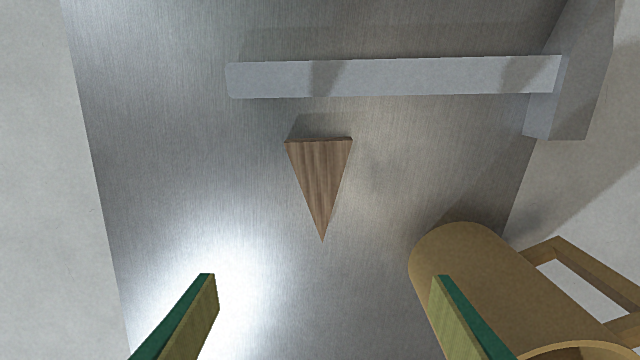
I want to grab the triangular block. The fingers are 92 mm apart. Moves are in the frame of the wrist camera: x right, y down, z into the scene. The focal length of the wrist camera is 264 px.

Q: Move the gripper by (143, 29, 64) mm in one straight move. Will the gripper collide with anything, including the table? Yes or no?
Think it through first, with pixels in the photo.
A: Path of the gripper's tip: (323, 292) to (533, 295)
Height above the table: 84 mm to 32 mm
After 30 mm, a finger hits the mug at (522, 355).
Answer: Yes
